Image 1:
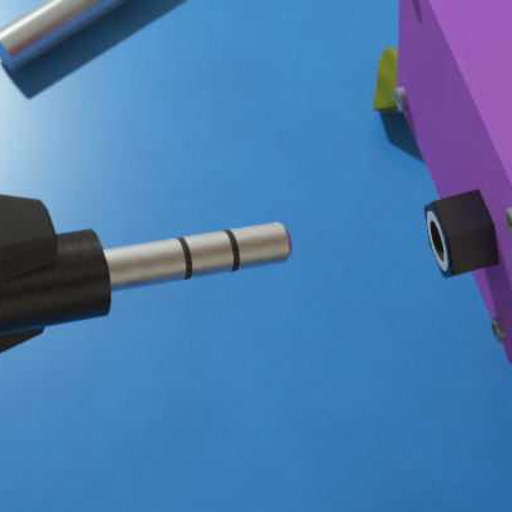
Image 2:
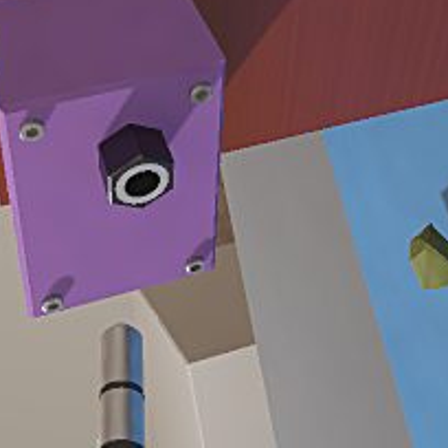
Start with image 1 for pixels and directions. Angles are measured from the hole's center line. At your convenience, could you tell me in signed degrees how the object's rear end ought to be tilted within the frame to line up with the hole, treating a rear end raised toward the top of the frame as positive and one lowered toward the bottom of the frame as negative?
-5.2°
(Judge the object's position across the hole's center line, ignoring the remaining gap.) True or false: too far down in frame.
False
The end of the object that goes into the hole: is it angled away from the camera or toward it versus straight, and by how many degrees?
Away from the camera, 14.4°
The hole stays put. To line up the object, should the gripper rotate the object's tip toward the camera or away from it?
Rotate the tip 14.4° toward the camera.
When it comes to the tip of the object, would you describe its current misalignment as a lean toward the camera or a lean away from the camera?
Away
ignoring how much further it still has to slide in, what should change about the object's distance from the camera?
make it farther
